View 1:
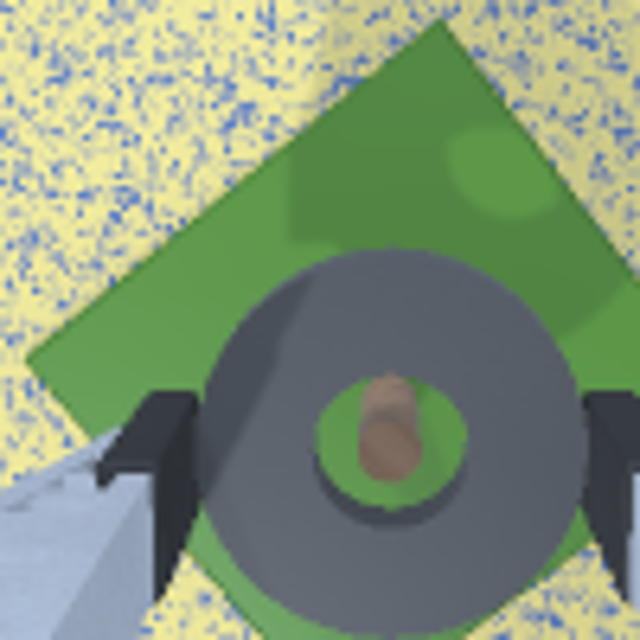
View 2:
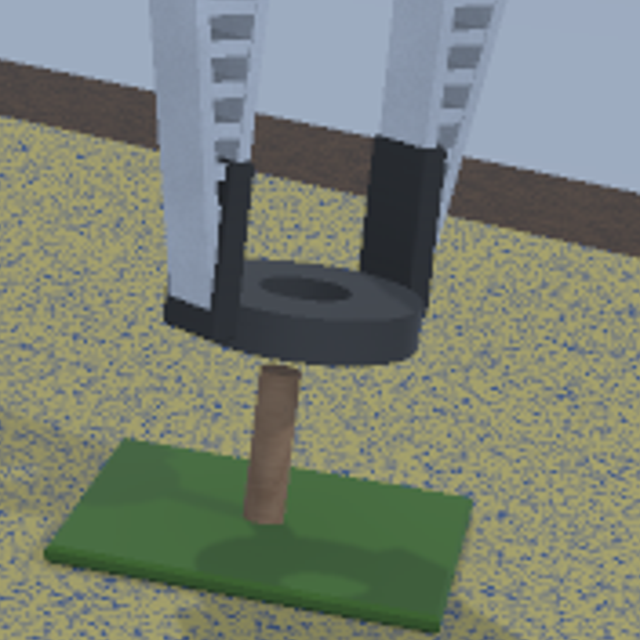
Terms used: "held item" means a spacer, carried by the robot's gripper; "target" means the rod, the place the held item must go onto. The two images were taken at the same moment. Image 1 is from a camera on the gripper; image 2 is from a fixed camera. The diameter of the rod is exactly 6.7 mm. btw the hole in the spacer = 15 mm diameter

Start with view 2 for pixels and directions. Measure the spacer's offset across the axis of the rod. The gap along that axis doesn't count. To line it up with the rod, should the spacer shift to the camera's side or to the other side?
the other side
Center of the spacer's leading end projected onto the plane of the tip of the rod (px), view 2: [295, 376]
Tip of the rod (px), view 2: [280, 370]
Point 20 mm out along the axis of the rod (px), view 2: [295, 250]
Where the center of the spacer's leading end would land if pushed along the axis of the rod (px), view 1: [390, 419]
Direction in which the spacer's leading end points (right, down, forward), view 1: [0.00, -0.24, 0.97]
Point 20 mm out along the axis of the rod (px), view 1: [389, 503]
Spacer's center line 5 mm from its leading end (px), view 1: [391, 447]
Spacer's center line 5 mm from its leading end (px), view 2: [303, 303]
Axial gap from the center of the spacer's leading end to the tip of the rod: 7.1 mm
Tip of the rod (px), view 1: [389, 452]
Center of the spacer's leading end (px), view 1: [390, 435]
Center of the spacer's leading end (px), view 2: [300, 333]
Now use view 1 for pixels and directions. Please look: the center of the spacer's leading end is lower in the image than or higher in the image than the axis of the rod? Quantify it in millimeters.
3.4 mm higher
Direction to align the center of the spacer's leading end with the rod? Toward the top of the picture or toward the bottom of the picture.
Down
